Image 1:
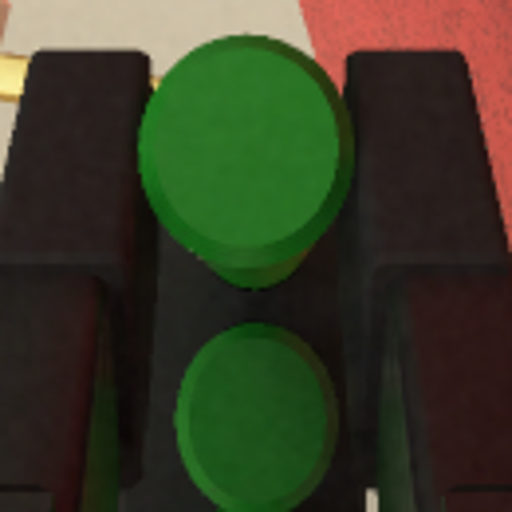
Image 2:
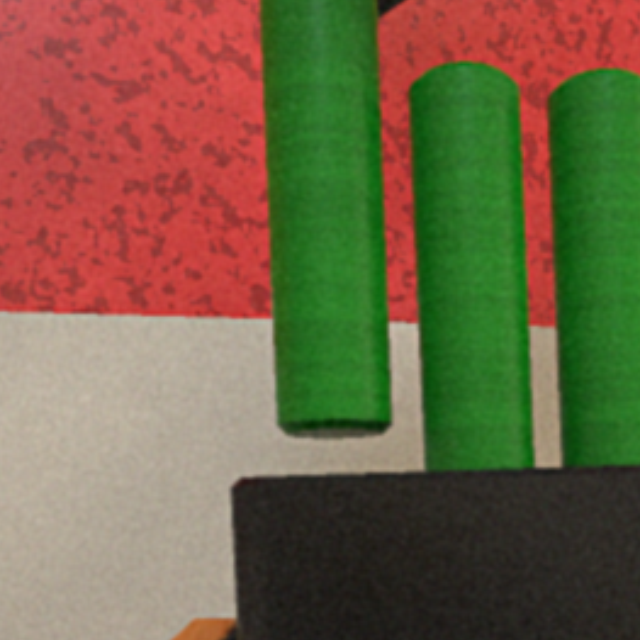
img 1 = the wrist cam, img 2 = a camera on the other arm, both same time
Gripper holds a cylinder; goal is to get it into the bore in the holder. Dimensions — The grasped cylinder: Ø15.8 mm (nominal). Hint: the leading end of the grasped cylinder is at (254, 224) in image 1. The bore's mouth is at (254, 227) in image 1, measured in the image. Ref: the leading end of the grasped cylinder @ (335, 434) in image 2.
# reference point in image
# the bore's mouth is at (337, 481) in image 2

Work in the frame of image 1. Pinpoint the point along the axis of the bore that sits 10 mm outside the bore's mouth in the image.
(254, 222)
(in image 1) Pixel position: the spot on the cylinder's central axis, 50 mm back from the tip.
(251, 193)
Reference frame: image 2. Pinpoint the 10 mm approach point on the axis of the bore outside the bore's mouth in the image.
(334, 408)
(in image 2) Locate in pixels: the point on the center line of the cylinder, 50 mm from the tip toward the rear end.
(321, 64)
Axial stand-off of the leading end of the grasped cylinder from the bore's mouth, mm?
6 mm
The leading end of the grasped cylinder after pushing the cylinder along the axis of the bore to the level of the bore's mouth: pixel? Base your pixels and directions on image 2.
(338, 481)
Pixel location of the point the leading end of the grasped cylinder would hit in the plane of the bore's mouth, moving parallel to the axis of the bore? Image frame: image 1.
(254, 227)
